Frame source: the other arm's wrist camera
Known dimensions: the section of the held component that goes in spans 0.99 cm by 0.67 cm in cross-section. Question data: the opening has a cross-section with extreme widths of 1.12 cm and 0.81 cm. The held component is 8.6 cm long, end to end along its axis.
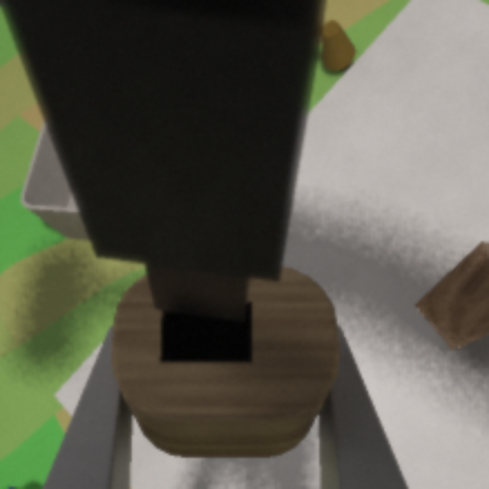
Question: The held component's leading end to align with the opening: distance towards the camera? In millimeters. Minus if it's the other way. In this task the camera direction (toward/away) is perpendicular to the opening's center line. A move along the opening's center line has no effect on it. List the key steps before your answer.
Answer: Tip at (204, 289), opening at (206, 331)
Gap along the axis ≈ 9.1 mm
Pushed straight in, it lands at (206, 320)
Its miss has a component of 10.8 px farther from the camera
Scale that way ≈ 7.56 px/mm
Offset = 10.8 / 7.56 = 1.4 mm
Answer: +1.4
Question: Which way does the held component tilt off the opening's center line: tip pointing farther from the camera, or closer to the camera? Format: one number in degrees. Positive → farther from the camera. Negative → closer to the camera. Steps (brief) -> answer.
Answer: If it were straight, the held component would be seen about 25° from end-on
It's seen about 25° from end-on
Its back end leans 25 - 25 = 0°
Answer: 0
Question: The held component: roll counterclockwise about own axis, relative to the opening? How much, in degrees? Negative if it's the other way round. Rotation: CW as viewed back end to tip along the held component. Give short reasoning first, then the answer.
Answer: Across its tip, its midline runs from (162, 283) to (246, 295)
Matched to the opening, that would run from (162, 289) to (246, 289)
So it's rolled about 8° clockwise
Answer: -8
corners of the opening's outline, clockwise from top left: (161, 301), (251, 301), (252, 362), (160, 362)
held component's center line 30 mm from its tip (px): (191, 101)
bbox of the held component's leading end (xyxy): [157, 258, 250, 321]
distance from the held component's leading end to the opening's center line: 1.4 mm
